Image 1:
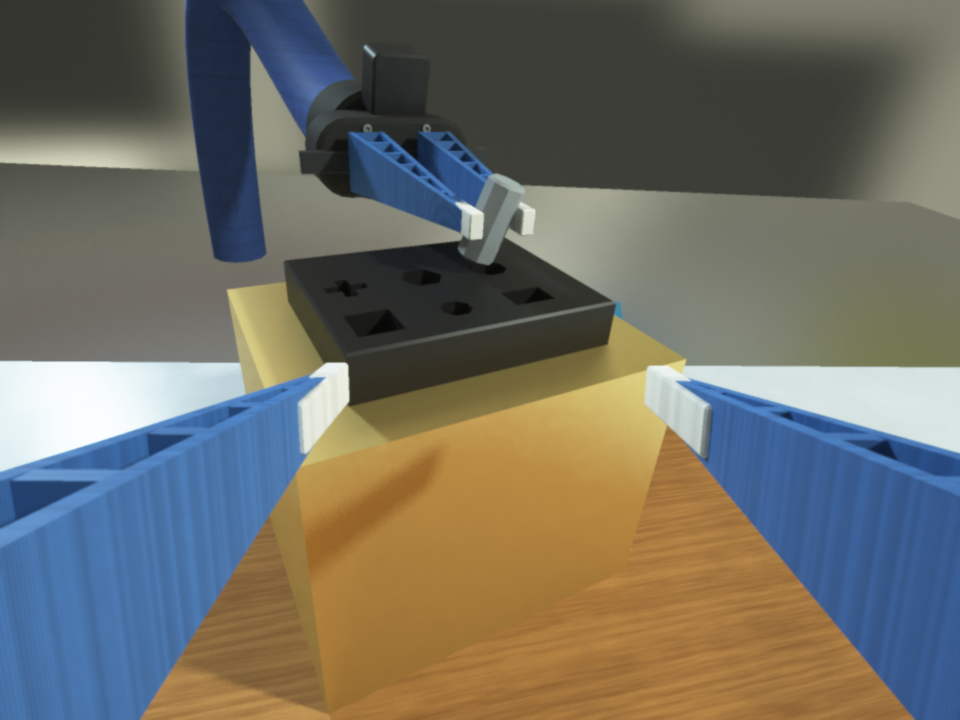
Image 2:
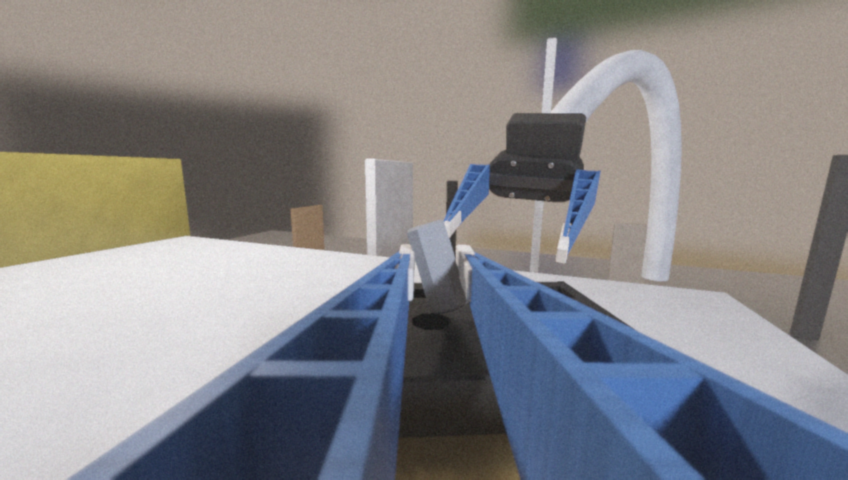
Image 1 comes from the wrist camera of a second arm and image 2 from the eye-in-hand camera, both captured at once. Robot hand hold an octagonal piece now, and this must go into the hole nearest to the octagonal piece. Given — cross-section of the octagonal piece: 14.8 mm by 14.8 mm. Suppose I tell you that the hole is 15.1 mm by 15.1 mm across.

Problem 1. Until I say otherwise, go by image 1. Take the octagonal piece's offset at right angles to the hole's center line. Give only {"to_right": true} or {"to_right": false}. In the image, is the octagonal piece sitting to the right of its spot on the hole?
{"to_right": false}
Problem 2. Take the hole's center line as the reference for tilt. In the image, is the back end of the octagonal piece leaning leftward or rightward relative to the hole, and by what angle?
Rightward, 20°
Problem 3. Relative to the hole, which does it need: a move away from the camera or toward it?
away
